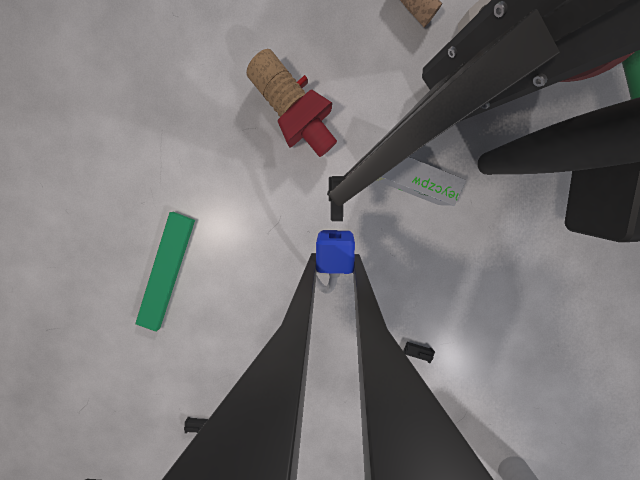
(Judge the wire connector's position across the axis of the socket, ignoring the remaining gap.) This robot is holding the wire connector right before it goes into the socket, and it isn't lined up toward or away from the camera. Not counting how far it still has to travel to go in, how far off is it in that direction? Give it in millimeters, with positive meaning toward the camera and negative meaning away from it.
-4.5 mm

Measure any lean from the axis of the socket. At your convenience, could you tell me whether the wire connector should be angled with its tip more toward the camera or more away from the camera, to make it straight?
Away
